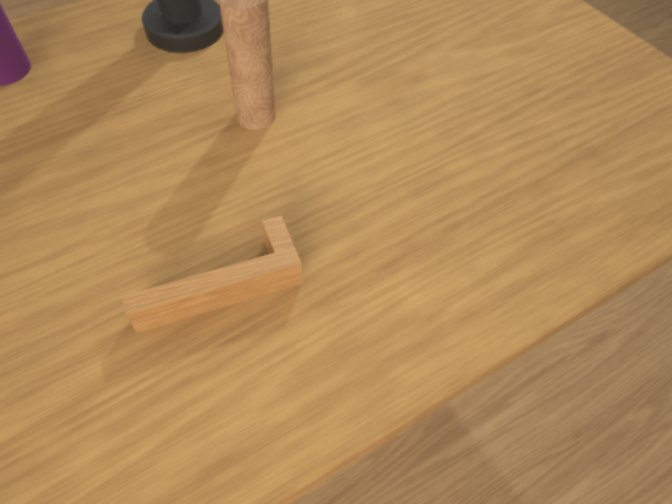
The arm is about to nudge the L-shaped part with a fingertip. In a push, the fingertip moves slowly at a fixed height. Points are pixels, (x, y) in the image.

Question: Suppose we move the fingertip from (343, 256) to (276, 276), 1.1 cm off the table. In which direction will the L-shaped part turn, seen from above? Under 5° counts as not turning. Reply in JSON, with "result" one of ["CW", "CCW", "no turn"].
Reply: {"result": "no turn"}
